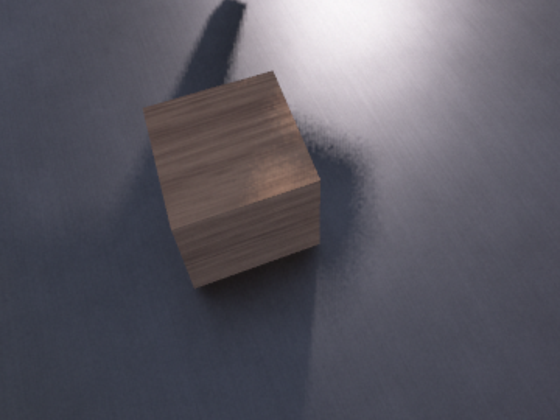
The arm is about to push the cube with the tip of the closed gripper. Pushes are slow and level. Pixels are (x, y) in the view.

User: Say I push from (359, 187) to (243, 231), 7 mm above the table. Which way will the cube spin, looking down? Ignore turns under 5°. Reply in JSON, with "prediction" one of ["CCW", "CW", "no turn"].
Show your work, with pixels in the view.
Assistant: In the view, it goes mostly left.
The center of mass is at (234, 178). Projected to the push's height, it's at (238, 200).
The push's line passes below the center of mass.
Pushing left, below the center of mass, turns it clockwise.
Answer: {"prediction": "CW"}
